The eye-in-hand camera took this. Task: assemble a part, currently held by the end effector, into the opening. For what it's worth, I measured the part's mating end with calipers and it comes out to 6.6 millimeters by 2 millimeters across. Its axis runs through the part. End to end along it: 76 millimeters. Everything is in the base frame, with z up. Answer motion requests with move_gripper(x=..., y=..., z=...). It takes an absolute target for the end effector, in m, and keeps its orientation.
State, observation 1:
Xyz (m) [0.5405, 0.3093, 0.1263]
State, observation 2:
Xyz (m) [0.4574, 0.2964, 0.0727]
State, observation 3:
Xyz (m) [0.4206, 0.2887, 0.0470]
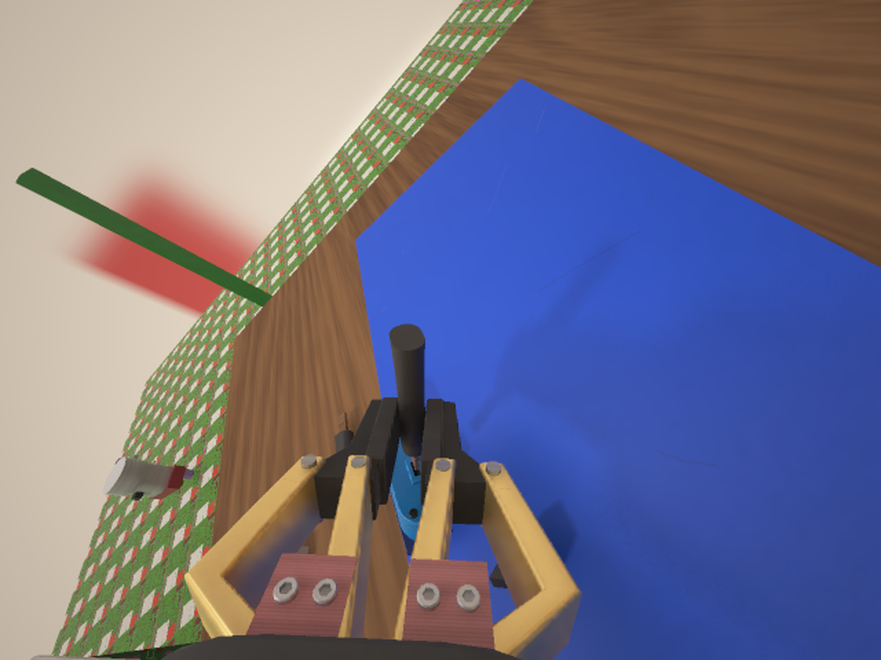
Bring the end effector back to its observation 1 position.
move_gripper(x=0.5405, y=0.3093, z=0.1263)
